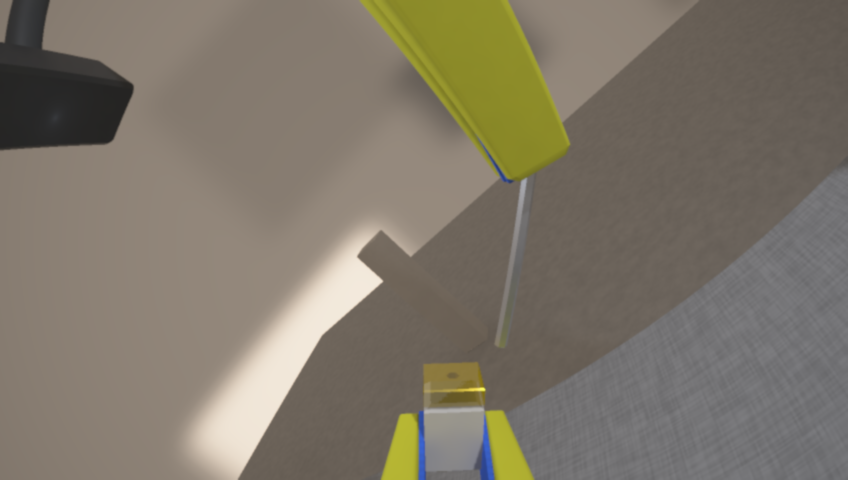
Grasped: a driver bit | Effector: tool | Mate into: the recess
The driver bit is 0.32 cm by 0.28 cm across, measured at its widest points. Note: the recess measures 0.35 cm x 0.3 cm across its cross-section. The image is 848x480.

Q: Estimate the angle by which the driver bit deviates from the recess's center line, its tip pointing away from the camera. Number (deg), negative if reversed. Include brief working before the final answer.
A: If it were straight, the driver bit would be seen about 64° from end-on
It's seen about 61° from end-on
Its tail end leans 64 - 61 = 3° toward the camera, so its tip points away from the camera
Final answer: 3
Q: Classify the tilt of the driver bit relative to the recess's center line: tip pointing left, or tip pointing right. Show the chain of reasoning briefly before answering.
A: Tip at (500, 345)
30 mm back along its center line: (521, 228)
If it were straight, that would be at (503, 225)
The difference has a component of 17.1 px right
At about 4.36 px/mm, that's 17.1 / 4.36 = 3.9 mm
Its tail end leans asin(3.9 / 30) = 7° that way, so its tip points left
Final answer: Left
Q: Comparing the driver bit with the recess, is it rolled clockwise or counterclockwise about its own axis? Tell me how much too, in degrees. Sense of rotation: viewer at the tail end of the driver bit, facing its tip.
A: Can't tell exactly from this view: somewhere between 21 degrees clockwise and 16 degrees counterclockwise. A closer look or another angle would help.
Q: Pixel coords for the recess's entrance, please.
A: (452, 375)
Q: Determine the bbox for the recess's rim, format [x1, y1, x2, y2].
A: [446, 372, 459, 378]
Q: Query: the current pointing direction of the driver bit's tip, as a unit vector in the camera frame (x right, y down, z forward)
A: [-0.10, 0.96, 0.27]
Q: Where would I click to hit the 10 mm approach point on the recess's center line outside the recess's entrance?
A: (452, 340)
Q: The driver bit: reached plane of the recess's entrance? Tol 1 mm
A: No
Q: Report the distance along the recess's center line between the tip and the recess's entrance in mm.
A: 8.1 mm
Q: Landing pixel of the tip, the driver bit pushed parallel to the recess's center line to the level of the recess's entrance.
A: (499, 373)
